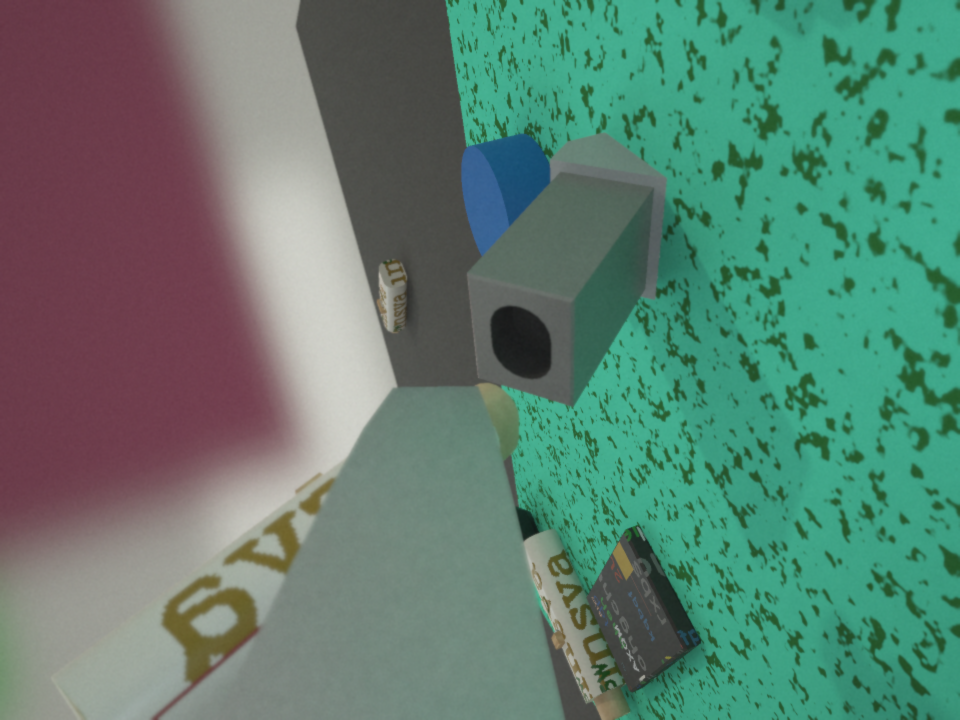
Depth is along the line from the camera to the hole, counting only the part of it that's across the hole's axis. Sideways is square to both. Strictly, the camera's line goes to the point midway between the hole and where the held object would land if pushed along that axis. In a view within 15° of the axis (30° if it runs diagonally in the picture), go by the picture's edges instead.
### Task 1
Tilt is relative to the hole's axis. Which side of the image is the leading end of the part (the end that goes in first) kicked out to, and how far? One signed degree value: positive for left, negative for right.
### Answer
-12°
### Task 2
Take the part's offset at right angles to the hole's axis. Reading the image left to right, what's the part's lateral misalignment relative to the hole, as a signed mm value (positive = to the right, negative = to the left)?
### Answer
+3.3 mm
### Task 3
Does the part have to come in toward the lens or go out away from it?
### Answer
in
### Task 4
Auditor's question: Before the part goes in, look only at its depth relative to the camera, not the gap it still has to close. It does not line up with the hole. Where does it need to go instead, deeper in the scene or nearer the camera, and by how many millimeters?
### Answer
Nearer the camera, 2.9 mm
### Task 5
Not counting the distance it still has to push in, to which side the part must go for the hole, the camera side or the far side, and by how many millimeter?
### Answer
To the camera side, 2.9 mm.
